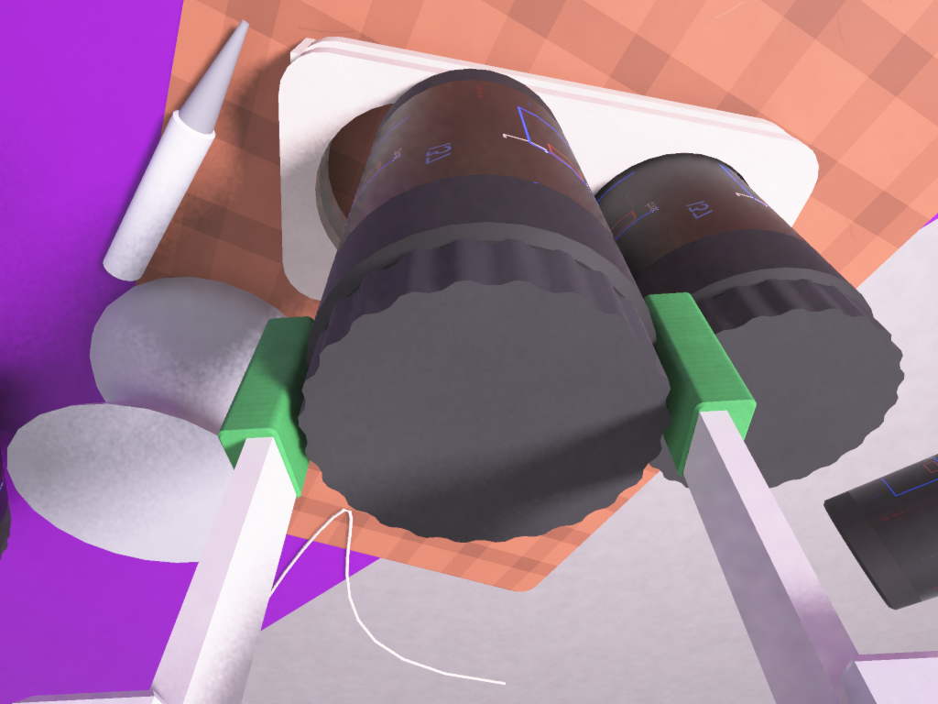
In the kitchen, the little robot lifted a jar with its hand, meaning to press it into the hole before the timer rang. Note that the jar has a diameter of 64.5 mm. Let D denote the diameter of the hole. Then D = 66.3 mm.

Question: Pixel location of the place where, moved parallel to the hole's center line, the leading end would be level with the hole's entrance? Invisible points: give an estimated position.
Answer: (469, 173)

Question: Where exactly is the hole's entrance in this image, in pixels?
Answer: (414, 204)

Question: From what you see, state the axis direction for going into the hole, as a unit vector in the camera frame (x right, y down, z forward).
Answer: [-0.02, -0.62, 0.78]

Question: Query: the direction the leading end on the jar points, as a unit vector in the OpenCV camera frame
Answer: [-0.02, -0.62, 0.78]

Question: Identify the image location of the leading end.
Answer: (469, 173)

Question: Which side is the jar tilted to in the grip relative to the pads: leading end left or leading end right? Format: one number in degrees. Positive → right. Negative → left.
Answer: 0

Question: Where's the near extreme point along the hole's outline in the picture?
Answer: (415, 102)

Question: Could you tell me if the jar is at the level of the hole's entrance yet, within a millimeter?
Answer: yes

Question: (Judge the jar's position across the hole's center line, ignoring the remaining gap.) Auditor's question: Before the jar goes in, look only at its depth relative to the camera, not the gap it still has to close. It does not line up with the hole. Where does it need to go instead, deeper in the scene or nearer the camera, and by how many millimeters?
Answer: Deeper in the scene, 11.9 mm

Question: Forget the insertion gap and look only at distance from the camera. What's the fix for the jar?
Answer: Move it away from the camera.

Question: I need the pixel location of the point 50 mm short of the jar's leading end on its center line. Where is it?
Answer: (473, 245)

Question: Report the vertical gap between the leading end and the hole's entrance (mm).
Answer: 0.1 mm

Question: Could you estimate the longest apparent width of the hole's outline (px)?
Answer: 197 px

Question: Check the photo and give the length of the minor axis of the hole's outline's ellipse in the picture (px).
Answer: 182 px
